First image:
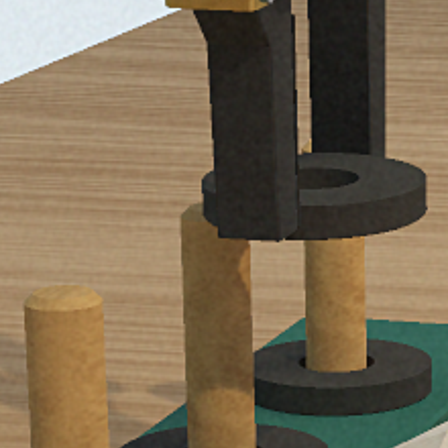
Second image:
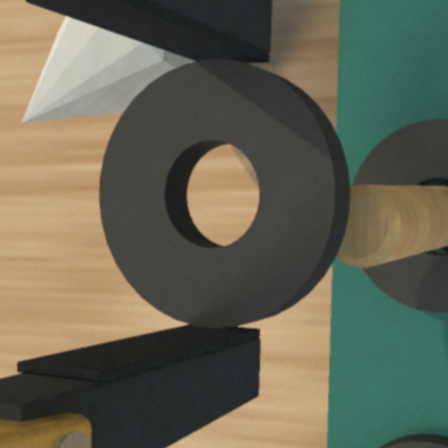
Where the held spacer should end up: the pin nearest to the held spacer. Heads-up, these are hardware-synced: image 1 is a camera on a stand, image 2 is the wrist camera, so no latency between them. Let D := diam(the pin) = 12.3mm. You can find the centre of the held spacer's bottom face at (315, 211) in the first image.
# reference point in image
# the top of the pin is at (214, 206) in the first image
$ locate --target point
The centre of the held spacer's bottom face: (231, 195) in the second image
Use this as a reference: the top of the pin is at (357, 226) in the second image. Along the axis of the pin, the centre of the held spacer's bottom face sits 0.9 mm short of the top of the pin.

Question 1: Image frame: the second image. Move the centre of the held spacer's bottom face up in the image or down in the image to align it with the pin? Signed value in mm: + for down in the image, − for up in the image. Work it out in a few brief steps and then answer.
Leading end at (231, 195), pin at (357, 226)
Gap along the axis ≈ 0.9 mm
Pushed straight on, it lands at (234, 195)
Its miss has a component of 38.7 px up in the image
Scale that way ≈ 6.64 px/mm
Offset = 38.7 / 6.64 = 5.8 mm
Answer: 5.8
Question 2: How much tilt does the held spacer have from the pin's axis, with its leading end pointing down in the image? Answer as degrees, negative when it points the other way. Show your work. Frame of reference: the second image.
Leading end at (231, 195)
10 mm back along its center line: (195, 193)
If it were straight, that would be at (196, 195)
The difference has a component of 2.8 px up in the image
At about 7.09 px/mm, that's 2.8 / 7.09 = 0.4 mm
Its rear end leans asin(0.4 / 10) = 2° that way, so its leading end points down in the image
Answer: 2
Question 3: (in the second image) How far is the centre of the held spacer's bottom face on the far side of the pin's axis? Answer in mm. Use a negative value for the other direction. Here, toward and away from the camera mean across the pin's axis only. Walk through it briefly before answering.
The second image: leading end at (231, 195), pin at (357, 226)
The first image: leading end at (315, 211), pin at (214, 206)
Let g be the gap along the axis, d the offset away from the second image's camera, and s the offset downward in the second image
s ≈ -5.8 mm
In the second image it looks 18.5 mm out along the axis: 0.35 g + 0.93 d + 0.07 s = 18.5
In the first image it looks -1.4 mm out along the axis: 0.98 g - 0.06 d + 0.2 s = -1.4
Solving: g = 1.0 mm, d = 20.0 mm
Answer: 20.0
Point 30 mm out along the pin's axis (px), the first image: (208, 39)
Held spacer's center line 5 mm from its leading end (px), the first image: (314, 184)
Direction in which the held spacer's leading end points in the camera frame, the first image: [0.01, 0.95, 0.31]
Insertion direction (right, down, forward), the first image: [0.01, 0.96, 0.28]
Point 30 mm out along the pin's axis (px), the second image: (263, 238)
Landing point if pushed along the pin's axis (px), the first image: (315, 216)
